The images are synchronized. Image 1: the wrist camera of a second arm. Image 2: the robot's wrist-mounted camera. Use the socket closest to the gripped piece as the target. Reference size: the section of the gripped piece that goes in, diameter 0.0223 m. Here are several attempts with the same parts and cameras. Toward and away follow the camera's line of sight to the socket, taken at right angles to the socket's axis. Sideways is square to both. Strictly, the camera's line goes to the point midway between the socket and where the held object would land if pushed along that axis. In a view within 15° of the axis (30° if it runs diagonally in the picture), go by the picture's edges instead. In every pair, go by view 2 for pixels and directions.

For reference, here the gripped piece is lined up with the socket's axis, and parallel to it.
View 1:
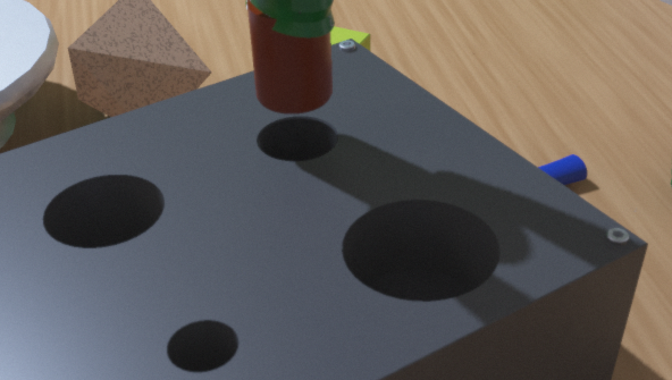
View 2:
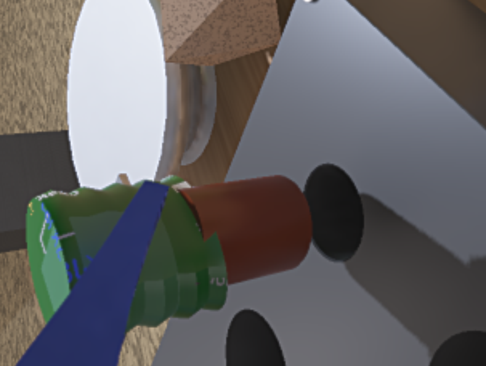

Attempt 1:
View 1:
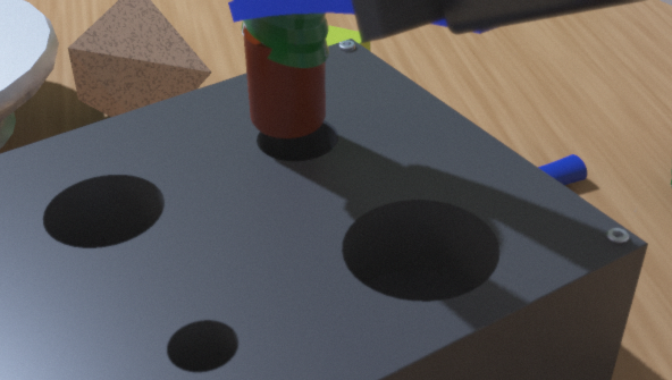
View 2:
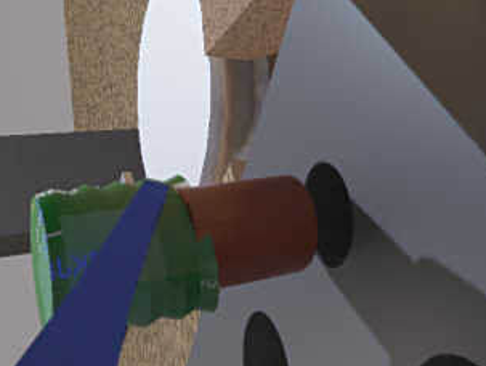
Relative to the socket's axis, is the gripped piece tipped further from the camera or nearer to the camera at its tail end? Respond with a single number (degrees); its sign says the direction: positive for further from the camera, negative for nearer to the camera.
-1
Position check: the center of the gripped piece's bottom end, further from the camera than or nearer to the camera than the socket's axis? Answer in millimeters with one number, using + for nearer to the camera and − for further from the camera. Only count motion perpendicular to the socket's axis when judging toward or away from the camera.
-2

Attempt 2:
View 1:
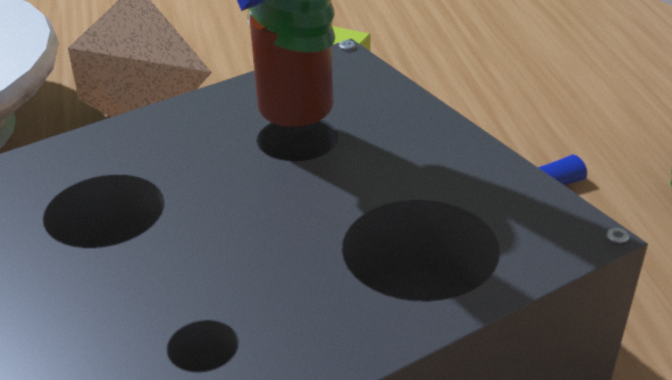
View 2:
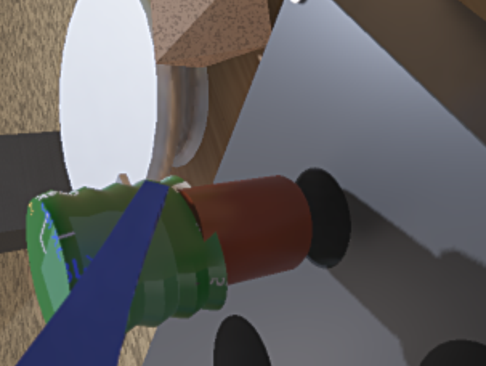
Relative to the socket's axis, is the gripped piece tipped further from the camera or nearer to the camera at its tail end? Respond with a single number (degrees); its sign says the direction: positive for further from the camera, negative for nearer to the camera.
0

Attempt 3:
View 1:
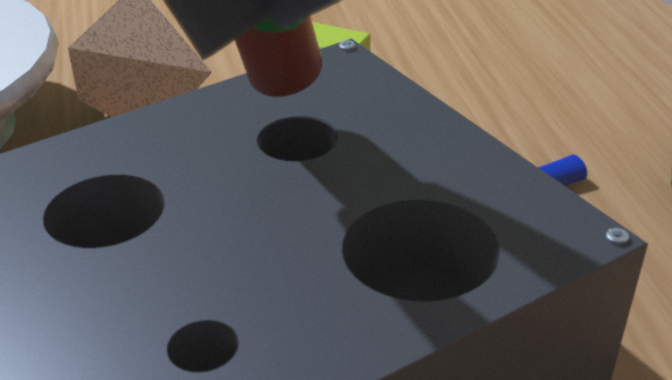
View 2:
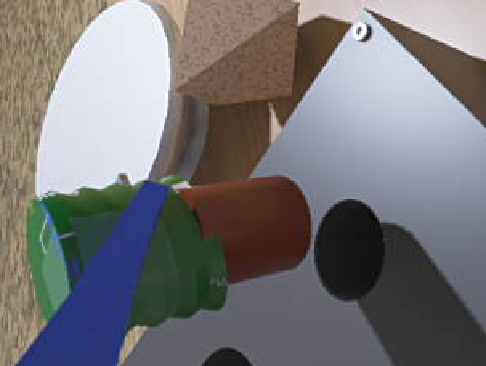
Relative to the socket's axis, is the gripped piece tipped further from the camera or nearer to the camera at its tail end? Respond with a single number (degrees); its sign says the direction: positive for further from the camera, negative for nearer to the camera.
+6
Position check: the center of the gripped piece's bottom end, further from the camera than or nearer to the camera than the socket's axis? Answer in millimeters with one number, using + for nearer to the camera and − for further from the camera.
-4

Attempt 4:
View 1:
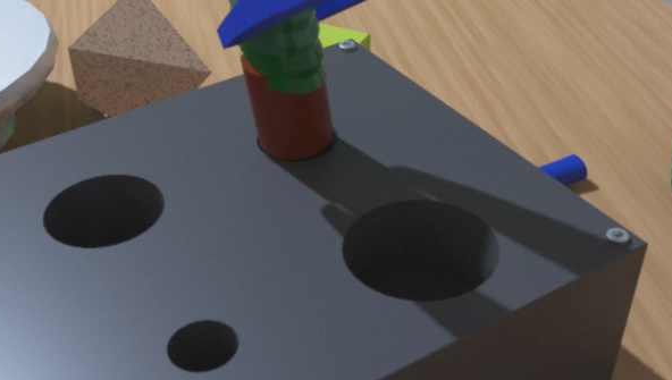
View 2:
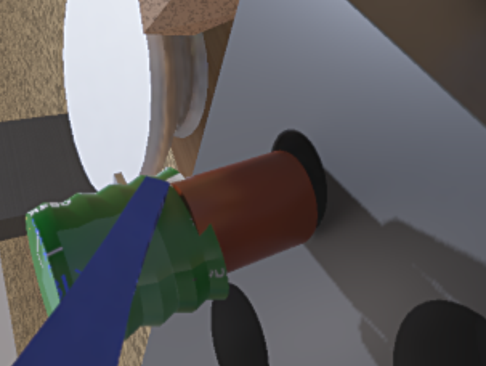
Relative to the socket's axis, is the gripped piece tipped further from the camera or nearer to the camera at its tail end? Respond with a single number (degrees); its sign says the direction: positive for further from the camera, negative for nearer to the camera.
+5
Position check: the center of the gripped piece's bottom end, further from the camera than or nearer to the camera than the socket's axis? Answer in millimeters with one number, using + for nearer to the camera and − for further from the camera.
0

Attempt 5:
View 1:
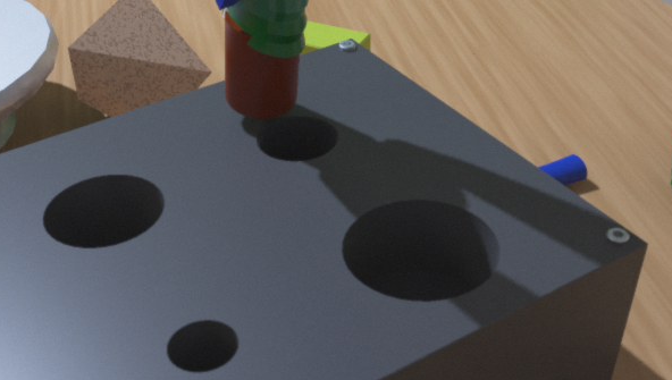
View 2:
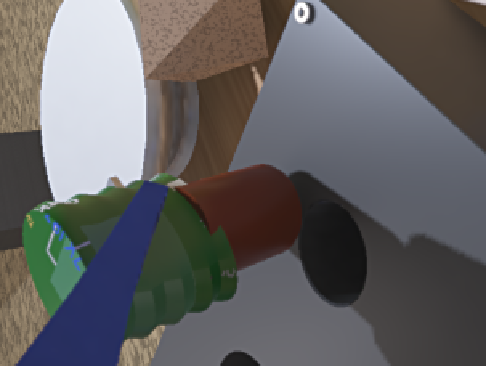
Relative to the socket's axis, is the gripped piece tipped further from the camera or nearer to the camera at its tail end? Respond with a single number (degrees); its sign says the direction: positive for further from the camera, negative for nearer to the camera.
-7
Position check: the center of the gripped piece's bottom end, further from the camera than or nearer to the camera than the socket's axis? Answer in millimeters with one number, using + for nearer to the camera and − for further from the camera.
-13
